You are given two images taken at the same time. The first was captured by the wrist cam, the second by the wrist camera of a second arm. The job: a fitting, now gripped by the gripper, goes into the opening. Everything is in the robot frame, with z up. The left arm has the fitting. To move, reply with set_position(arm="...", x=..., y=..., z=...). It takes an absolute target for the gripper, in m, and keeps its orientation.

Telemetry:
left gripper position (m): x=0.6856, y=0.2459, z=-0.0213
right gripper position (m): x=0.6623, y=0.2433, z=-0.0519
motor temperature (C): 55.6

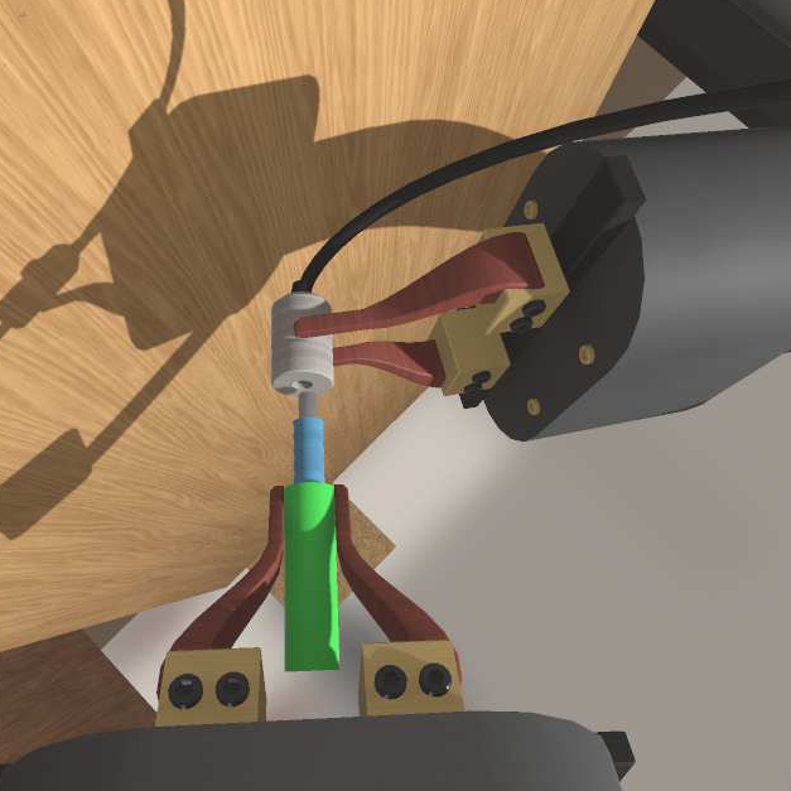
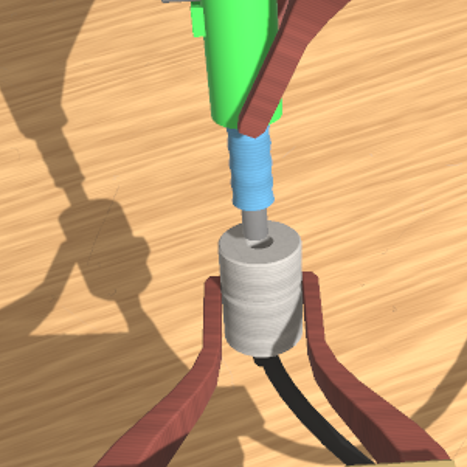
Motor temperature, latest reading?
55.6 C
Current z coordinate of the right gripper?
-0.0519
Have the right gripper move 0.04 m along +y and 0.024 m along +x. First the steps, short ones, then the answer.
Now at x=0.6623, y=0.2433, z=-0.0519
Move by x=0.0240, y=0.0400, z=0.0000
x: 0.6623 + 0.0240 = 0.6863
y: 0.2433 + 0.0400 = 0.2833
z: -0.0519 + 0.0000 = -0.0519
Answer: set_position(arm="right", x=0.6863, y=0.2833, z=-0.0519)
